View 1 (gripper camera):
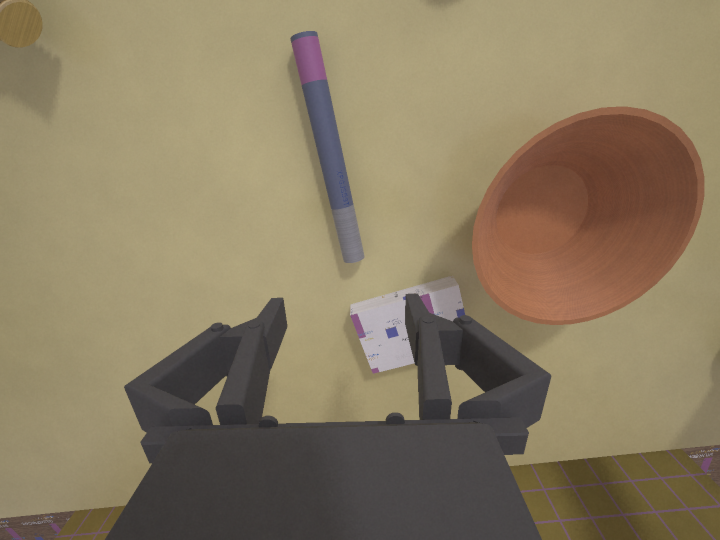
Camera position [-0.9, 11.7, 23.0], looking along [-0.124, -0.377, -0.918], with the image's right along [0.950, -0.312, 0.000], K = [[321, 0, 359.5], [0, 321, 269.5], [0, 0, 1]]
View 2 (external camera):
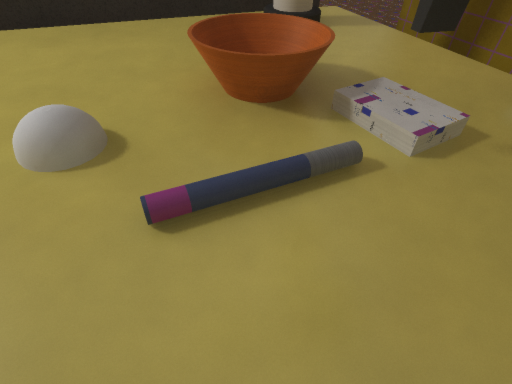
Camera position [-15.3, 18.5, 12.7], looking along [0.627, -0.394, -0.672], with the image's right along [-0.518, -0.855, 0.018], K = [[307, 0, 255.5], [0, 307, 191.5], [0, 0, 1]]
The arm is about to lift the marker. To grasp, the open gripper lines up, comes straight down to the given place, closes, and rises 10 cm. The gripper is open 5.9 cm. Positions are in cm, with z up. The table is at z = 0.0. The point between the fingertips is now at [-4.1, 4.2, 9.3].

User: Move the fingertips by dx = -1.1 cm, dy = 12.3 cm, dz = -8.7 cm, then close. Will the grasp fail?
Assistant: Yes.

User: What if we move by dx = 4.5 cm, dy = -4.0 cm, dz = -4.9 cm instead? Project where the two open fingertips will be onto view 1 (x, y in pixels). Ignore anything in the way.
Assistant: [387, 305] and [477, 302]

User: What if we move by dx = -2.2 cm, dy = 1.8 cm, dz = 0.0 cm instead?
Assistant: [228, 293] and [351, 290]

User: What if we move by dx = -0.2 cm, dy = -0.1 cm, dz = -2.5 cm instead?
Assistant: [292, 292] and [397, 288]

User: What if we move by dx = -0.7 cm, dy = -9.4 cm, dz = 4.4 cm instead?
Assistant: [330, 523] and [452, 521]
